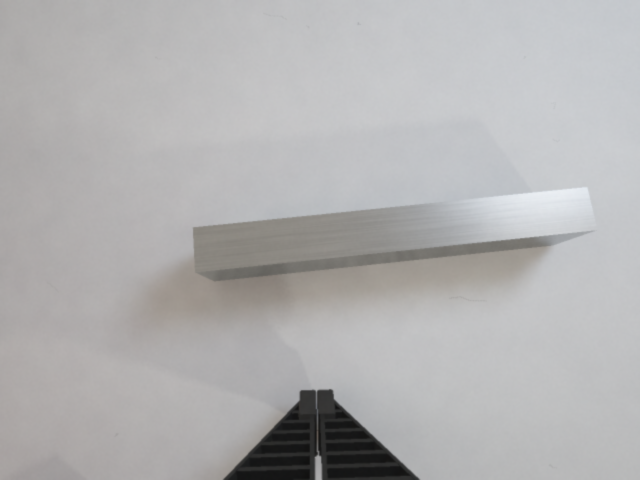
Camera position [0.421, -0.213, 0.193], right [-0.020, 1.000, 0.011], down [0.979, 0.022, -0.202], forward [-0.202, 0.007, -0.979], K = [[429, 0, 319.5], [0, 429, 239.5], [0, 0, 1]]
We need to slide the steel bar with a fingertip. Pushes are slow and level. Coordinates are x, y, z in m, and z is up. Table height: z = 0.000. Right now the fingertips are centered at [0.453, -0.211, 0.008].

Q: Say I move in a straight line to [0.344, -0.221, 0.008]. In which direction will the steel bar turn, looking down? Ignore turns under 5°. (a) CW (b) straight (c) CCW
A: a
